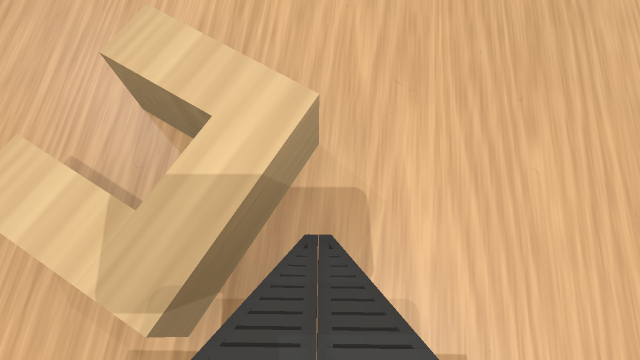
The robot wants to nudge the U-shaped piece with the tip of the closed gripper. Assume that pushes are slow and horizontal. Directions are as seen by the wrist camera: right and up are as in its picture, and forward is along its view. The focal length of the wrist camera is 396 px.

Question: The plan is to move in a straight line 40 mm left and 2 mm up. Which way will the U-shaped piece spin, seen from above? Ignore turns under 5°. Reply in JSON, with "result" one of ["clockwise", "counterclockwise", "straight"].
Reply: {"result": "clockwise"}

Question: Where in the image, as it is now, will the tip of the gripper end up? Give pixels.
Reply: (182, 251)

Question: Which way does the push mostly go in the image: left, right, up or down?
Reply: left

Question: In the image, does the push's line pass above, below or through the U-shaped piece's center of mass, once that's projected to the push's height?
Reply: Below it

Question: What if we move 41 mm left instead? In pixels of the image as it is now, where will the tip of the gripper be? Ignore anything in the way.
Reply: (177, 257)
